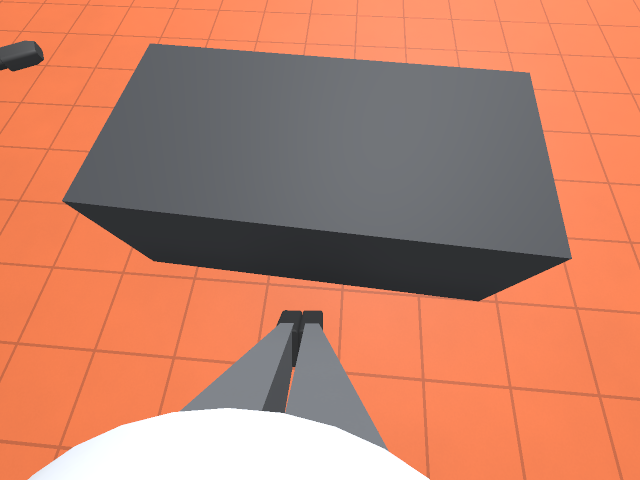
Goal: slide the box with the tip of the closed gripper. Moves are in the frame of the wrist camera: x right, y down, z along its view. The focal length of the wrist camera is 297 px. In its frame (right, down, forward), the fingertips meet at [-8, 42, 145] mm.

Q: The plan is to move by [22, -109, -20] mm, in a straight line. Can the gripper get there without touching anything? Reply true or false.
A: false
